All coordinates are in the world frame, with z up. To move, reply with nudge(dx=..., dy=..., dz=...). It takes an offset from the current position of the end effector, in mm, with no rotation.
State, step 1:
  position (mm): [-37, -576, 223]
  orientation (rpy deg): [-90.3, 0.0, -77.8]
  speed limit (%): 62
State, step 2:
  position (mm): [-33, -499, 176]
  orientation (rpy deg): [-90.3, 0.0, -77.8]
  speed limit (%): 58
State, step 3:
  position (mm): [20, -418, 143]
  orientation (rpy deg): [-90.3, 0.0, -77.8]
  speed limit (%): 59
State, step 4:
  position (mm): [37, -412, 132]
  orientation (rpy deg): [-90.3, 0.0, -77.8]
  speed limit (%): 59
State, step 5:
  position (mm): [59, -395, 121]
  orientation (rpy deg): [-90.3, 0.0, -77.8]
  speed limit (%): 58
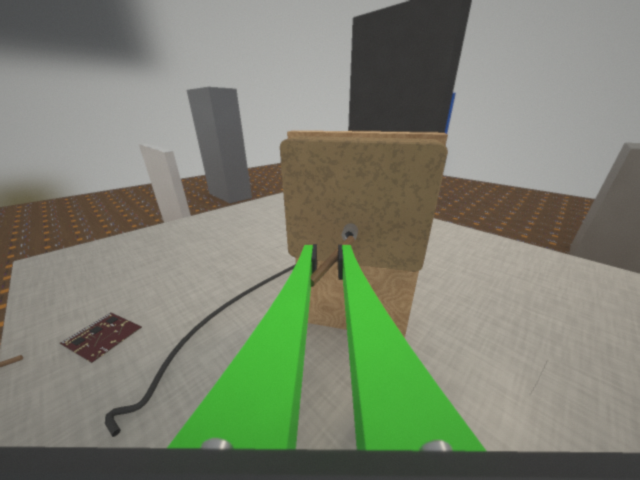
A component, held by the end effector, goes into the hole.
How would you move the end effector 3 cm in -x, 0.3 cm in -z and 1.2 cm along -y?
nudge(dx=-30, dy=-12, dz=-3)
